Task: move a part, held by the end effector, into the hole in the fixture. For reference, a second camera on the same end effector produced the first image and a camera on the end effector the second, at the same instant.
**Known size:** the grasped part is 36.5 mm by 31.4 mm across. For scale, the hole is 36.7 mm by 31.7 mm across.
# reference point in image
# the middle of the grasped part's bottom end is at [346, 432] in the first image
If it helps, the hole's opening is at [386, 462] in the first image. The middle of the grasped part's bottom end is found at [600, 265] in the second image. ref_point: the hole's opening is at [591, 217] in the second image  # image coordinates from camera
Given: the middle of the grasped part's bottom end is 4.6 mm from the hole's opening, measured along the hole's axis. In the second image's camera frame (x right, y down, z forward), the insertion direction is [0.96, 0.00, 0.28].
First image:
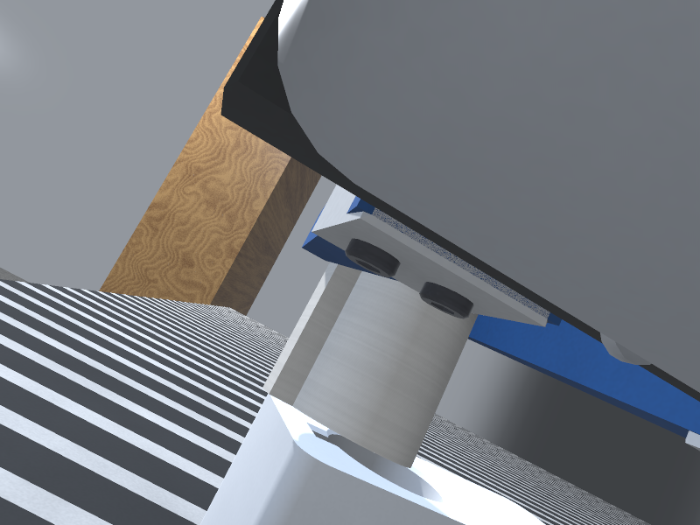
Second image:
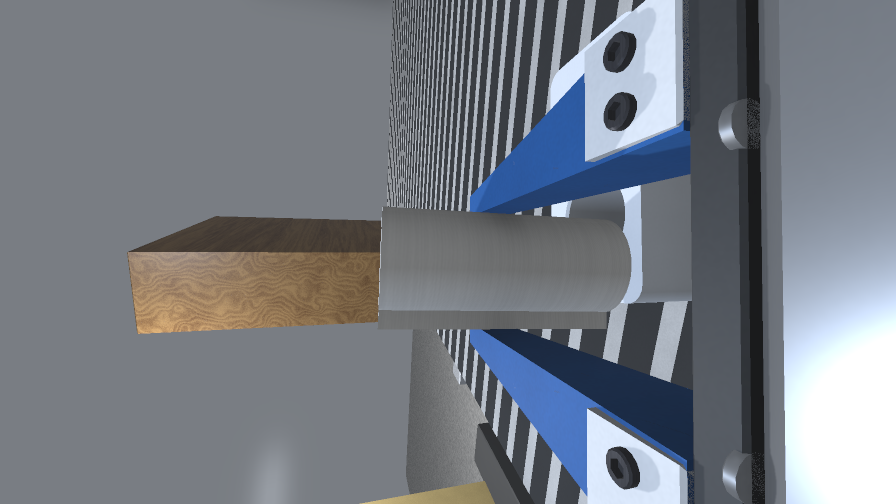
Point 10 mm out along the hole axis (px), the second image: [568, 216]
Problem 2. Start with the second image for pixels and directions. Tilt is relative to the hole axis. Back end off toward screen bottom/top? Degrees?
Toward screen top, 2°
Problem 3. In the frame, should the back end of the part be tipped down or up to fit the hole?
down
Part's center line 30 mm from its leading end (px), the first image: [403, 312]
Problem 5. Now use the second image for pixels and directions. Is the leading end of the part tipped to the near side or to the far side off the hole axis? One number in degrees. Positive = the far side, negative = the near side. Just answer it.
-6
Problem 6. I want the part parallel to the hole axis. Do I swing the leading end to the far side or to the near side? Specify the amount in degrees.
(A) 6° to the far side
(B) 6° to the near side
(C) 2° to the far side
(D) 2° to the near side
A
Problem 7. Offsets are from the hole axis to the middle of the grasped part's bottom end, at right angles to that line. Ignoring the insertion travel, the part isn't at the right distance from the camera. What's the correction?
Move it farther from the camera.
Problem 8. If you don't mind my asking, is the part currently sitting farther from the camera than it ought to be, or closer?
closer
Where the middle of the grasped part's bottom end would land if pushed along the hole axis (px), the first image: [337, 451]
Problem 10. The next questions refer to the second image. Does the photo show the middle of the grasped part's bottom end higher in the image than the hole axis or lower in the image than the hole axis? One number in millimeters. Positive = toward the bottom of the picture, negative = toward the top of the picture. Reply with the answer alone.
17
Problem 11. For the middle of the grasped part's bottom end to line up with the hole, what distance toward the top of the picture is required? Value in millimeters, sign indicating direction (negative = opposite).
17
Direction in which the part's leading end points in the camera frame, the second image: [0.98, 0.04, 0.19]
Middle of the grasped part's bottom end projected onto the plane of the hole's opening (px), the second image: [611, 265]
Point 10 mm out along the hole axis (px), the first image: [403, 425]
